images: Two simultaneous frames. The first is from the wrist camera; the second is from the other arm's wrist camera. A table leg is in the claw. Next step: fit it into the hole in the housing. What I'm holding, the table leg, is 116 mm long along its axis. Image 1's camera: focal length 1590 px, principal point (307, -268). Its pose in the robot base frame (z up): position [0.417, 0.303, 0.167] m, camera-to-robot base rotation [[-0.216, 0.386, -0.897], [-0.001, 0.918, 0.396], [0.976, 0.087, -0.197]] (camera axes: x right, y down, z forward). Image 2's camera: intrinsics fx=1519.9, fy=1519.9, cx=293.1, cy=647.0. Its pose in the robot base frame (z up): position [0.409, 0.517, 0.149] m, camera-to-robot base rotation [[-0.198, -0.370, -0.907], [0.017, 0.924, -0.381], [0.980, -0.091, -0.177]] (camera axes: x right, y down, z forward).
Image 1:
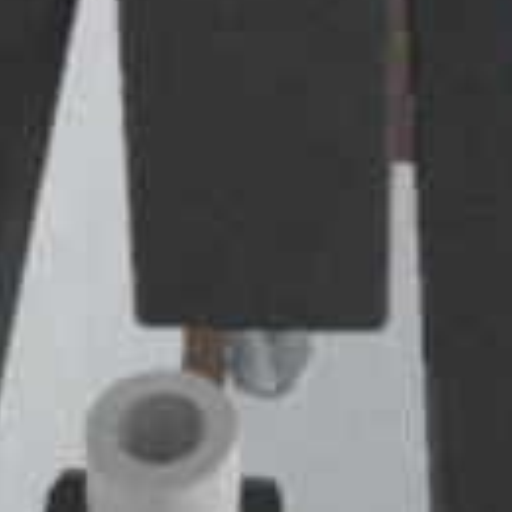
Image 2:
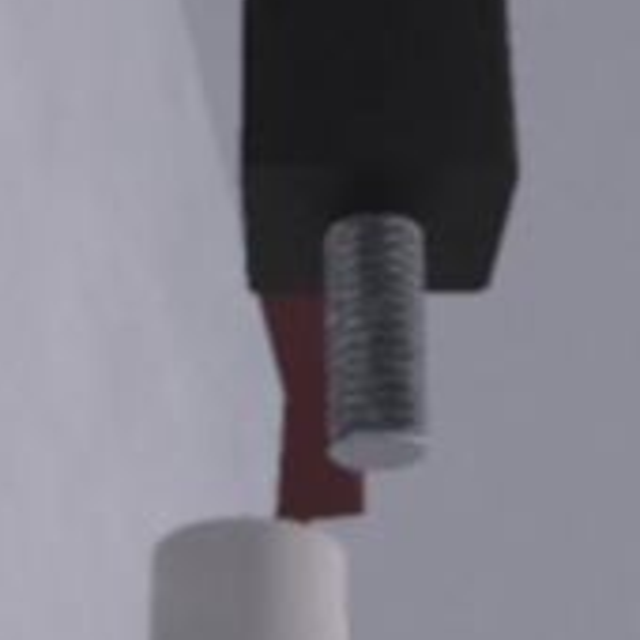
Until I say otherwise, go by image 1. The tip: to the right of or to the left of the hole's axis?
Right

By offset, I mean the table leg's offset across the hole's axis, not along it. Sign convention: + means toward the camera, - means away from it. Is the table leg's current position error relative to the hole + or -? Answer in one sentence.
The error is +.

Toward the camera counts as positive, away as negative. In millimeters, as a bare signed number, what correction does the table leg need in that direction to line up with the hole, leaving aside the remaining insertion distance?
-1.6

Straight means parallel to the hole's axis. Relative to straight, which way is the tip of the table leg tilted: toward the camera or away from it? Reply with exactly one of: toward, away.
away

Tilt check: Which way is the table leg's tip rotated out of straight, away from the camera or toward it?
The tip is rotated 9° away from the camera.
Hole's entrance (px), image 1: (161, 427)
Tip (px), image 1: (267, 363)
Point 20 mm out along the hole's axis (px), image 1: (157, 297)
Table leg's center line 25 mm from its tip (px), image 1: (265, 216)
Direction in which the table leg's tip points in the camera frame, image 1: [0.00, 0.84, 0.54]
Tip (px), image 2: (379, 454)
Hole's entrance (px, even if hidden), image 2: (247, 560)
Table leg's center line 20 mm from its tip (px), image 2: (374, 265)
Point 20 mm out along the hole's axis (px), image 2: (249, 378)
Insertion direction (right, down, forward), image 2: [0.00, 0.93, -0.38]
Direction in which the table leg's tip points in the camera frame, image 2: [0.01, 0.97, -0.23]
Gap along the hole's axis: 11.0 mm
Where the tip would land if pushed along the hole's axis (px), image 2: (382, 557)
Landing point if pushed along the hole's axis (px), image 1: (267, 434)
